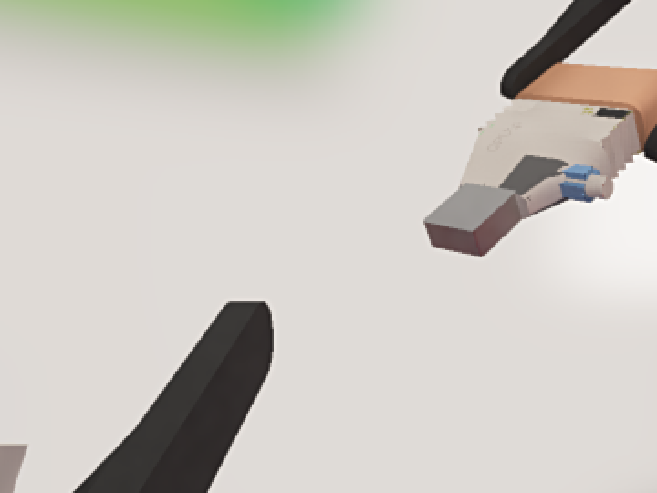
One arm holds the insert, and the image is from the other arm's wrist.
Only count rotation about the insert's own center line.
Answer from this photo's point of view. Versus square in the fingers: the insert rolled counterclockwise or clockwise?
Counterclockwise
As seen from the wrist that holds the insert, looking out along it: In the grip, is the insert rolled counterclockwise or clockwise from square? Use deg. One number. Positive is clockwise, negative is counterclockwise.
18.7
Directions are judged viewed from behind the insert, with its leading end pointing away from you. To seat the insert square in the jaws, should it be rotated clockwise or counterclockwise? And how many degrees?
Counterclockwise, 18.7 degrees
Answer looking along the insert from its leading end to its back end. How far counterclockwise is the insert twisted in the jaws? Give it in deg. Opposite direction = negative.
18.7
